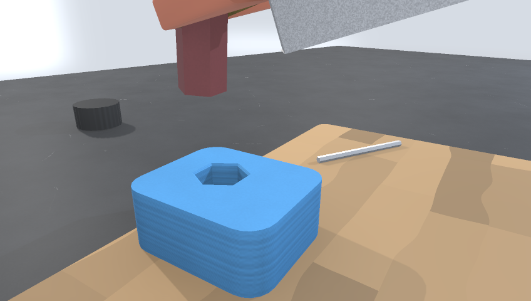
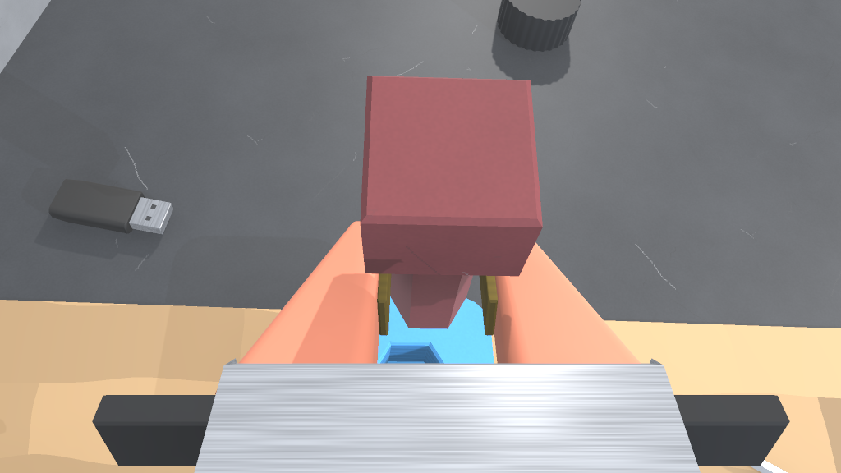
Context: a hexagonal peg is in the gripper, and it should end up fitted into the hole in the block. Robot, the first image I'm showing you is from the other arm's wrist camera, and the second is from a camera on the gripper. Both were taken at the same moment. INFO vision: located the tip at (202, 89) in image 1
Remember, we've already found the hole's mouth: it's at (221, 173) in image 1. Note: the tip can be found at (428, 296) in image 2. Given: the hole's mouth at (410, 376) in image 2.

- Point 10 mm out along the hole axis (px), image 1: (220, 152)
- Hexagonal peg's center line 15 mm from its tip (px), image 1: (201, 53)
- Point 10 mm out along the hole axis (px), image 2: (413, 365)
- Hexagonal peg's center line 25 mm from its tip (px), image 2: (433, 261)
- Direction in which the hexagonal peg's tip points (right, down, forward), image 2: [-0.04, 0.42, 0.91]
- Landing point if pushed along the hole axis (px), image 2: (415, 345)
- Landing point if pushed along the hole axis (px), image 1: (206, 166)
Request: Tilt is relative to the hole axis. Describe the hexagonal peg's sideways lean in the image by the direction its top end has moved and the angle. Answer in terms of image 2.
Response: Left, 1.9°
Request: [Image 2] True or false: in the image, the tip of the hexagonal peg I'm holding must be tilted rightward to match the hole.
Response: False
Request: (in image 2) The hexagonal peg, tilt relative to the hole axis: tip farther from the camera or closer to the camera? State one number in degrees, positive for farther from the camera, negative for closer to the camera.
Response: 6.7
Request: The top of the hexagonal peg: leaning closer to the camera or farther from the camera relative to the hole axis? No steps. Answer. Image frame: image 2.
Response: Closer
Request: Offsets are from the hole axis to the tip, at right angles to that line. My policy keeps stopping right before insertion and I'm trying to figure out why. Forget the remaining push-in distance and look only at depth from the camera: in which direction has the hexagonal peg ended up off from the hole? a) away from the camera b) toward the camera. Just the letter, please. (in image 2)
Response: a
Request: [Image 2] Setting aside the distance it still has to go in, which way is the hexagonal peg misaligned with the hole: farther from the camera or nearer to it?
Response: Farther
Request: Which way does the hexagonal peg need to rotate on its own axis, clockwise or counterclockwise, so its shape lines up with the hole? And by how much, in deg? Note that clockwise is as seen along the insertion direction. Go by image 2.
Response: 1.4° counterclockwise
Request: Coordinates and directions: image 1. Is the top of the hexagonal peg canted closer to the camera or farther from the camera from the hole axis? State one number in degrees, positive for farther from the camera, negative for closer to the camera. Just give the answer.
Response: -6.6
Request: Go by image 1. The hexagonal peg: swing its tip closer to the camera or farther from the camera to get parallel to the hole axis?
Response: Closer
